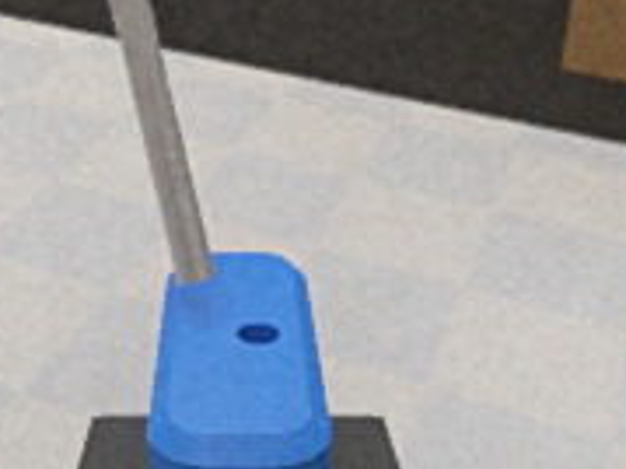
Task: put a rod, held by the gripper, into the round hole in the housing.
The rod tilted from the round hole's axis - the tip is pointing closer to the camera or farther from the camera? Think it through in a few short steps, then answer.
If it were straight, the rod would be seen about 65° from end-on
It's seen about 86° from end-on
Its tail end leans 86 - 65 = 21° farther from the camera, so its tip points closer to the camera
Answer: Closer
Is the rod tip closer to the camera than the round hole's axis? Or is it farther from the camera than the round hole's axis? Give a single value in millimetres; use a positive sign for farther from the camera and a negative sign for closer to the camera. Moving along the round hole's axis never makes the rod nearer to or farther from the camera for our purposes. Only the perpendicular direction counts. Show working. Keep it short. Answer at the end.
Tip at [196, 280], round hole at [258, 333]
Gap along the axis ≈ 4.3 mm
Pushed straight in, it lands at [197, 317]
Its miss has a component of 15.9 px farther from the camera
Scale that way ≈ 4.61 px/mm
Offset = 15.9 / 4.61 = 3.4 mm
Answer: 3.4
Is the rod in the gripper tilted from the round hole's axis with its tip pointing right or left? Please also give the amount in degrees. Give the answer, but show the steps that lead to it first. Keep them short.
Tip at [196, 280]
30 mm back along its center line: [131, 9]
If it were straight, that would be at [195, 1]
The difference has a component of 69.9 px left
At about 9.52 px/mm, that's 69.9 / 9.52 = 7.3 mm
Its tail end leans asin(7.3 / 30) = 14° that way, so its tip points right
Answer: 14° right
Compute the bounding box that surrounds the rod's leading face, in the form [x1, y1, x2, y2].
[177, 275, 216, 285]
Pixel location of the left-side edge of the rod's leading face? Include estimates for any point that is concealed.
[177, 285]
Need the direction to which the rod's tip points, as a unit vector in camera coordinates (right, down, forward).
[0.24, 0.96, -0.16]
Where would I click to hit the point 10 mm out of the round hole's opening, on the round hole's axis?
[259, 243]
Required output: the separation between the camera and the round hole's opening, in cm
11.6 cm
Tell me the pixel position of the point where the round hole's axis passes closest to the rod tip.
[258, 295]
